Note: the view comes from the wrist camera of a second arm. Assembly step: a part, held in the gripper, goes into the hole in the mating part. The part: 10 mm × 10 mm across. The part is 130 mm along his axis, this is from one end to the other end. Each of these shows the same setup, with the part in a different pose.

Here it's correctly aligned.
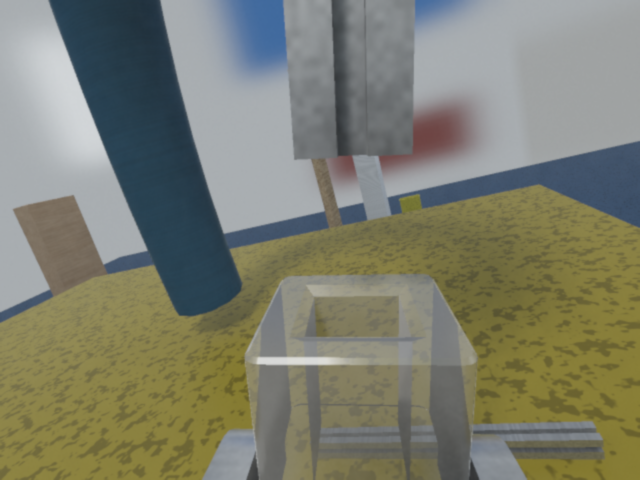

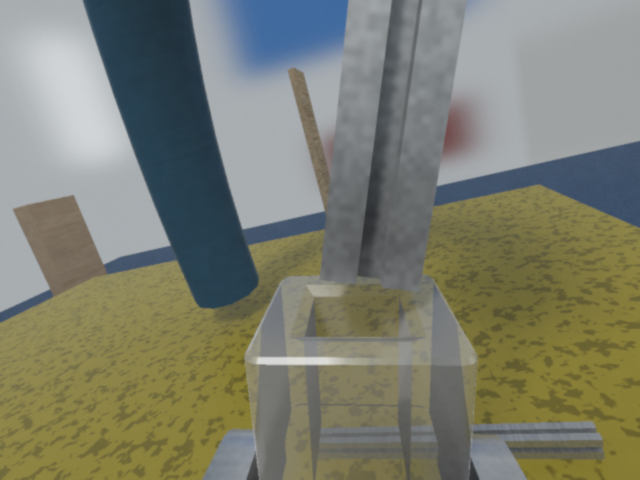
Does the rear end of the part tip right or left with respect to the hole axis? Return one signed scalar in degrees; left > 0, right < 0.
-8
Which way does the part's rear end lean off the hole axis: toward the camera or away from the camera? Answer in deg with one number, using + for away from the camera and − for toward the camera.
4
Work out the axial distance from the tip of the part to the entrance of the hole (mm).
3.1 mm

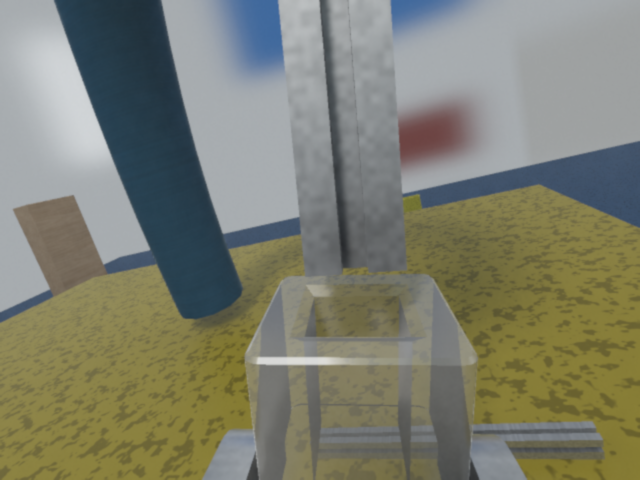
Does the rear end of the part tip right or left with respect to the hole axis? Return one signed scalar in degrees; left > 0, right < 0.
3
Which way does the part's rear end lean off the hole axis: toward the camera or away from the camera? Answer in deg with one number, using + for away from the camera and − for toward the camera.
8
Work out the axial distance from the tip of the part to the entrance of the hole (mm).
4.3 mm

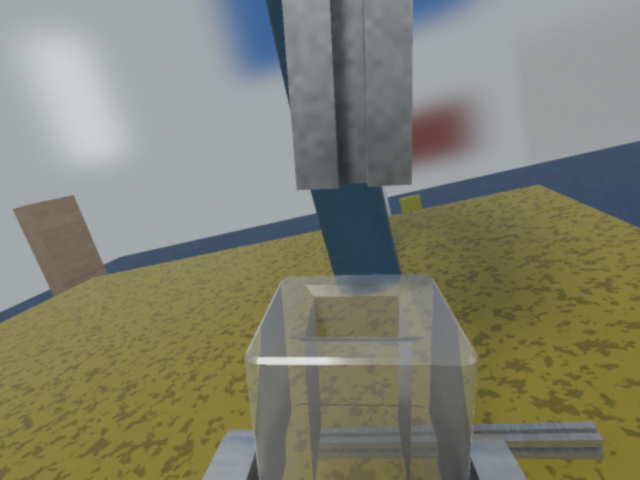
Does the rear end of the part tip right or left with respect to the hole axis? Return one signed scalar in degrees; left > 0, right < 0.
1
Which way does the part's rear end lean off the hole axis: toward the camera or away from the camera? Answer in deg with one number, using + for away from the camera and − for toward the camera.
0
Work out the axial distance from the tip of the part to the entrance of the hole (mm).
13.7 mm

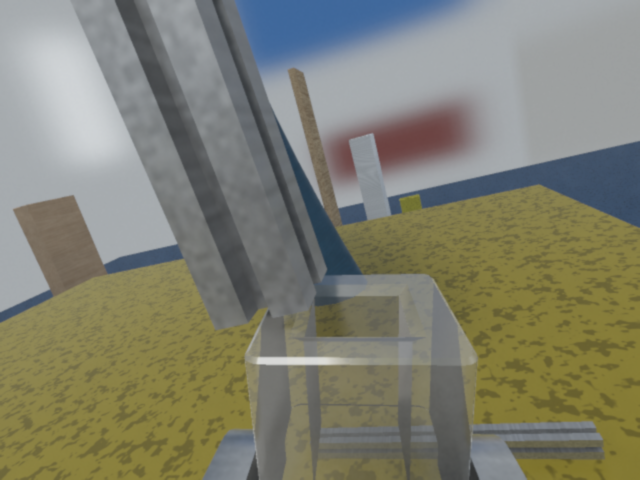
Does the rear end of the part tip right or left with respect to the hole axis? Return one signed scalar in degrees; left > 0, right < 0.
15
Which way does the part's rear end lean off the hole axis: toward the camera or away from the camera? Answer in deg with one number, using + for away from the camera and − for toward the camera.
2
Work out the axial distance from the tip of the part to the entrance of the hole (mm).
1.6 mm

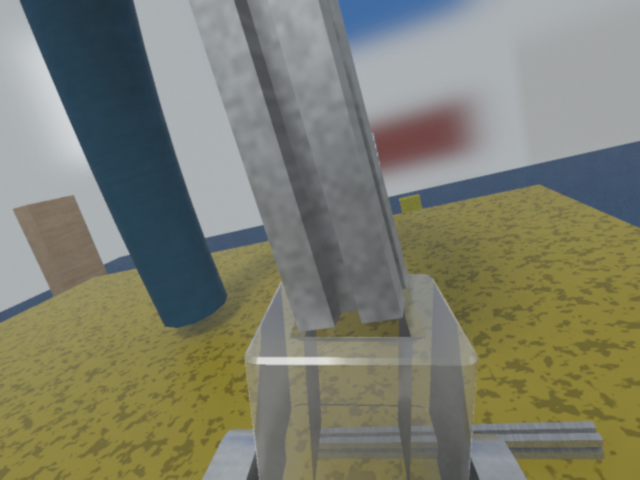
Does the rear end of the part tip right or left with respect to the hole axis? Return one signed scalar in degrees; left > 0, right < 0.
14
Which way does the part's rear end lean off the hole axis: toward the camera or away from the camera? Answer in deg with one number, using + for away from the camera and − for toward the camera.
2
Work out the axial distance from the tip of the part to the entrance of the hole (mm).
1.4 mm

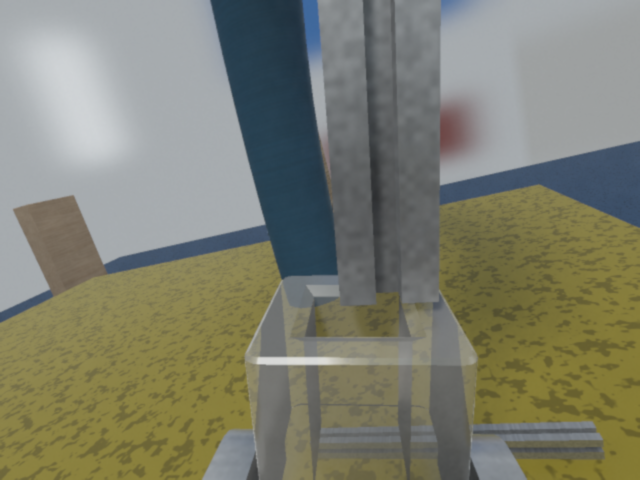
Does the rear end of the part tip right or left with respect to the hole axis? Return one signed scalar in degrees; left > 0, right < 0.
2
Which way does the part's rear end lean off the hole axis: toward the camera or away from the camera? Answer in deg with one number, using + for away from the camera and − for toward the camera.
-1
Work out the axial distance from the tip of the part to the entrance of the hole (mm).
1.3 mm
